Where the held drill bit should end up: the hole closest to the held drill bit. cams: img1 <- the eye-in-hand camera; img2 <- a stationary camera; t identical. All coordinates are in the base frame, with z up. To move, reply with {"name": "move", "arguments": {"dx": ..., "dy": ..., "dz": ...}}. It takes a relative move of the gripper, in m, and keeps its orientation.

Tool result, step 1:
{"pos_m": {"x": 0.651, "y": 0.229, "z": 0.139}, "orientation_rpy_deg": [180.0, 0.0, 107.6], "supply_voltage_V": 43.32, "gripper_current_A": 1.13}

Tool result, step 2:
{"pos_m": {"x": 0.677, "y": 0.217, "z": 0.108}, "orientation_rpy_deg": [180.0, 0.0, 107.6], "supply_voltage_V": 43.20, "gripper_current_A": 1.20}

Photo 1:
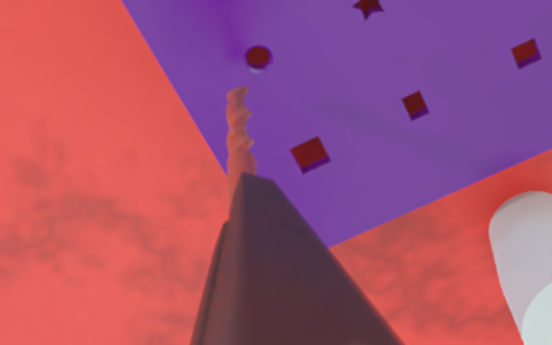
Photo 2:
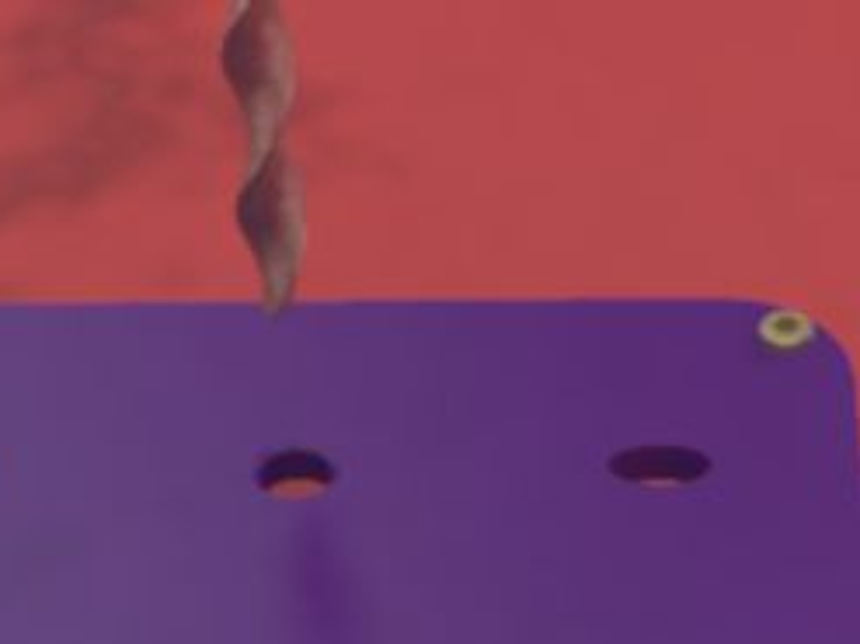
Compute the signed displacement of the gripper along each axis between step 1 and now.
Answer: {"x": 0.026, "y": -0.012, "z": -0.031}
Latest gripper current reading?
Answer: 1.20 A
